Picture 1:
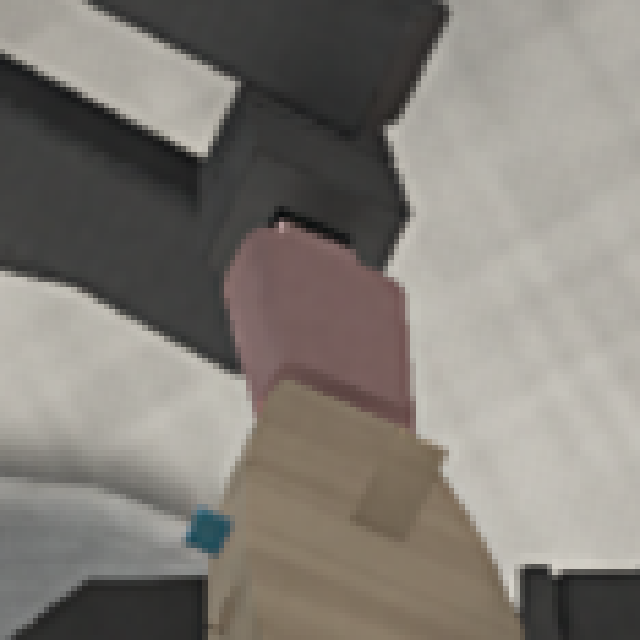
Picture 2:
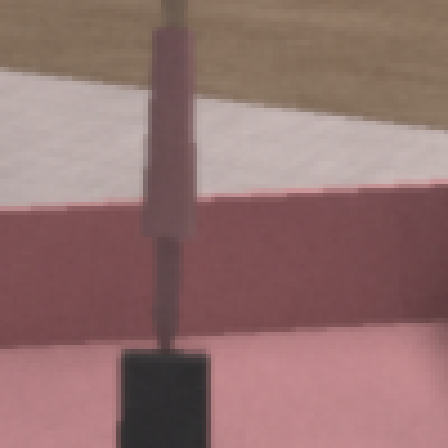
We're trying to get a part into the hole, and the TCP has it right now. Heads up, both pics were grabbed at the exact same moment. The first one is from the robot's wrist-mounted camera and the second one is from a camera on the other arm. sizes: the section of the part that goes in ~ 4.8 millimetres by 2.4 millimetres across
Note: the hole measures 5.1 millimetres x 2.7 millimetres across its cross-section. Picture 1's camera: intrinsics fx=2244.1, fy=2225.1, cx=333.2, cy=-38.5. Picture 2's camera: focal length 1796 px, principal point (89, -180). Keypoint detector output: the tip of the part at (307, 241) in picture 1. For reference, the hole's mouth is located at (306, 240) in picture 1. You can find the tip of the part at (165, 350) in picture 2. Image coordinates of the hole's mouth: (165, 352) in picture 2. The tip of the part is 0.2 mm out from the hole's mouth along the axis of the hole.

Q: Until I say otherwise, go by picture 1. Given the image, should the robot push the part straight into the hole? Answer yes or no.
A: Yes. It's lined up and straight, so slide it straight in.
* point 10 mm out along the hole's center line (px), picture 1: (313, 290)
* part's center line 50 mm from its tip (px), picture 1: (365, 614)
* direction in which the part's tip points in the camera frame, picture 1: [-0.06, -0.17, 0.98]
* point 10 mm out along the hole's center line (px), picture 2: (168, 242)
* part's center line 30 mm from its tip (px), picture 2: (174, 28)
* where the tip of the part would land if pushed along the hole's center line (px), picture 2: (165, 352)
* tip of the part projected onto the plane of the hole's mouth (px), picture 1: (307, 240)
